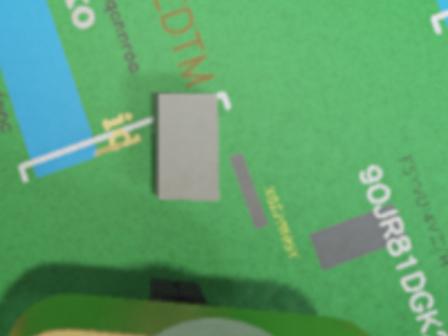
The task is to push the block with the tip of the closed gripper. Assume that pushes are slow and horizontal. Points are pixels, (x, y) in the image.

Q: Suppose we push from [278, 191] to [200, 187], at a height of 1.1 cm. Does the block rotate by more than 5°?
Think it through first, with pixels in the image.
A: In the image, it goes mostly left.
The center of mass is at [184, 143].
The push's line passes below the center of mass.
Pushing left, below the center of mass, turns it clockwise.
Answer: Yes
